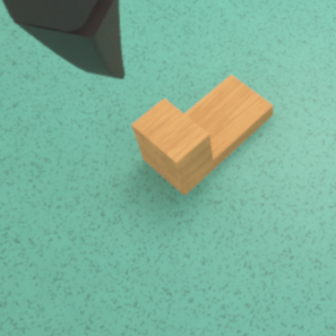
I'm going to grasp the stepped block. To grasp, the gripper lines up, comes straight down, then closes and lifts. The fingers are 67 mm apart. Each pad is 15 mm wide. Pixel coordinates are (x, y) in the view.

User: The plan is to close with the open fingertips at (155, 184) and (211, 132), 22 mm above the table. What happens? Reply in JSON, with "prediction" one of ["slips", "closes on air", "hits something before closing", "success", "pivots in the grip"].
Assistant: {"prediction": "success"}
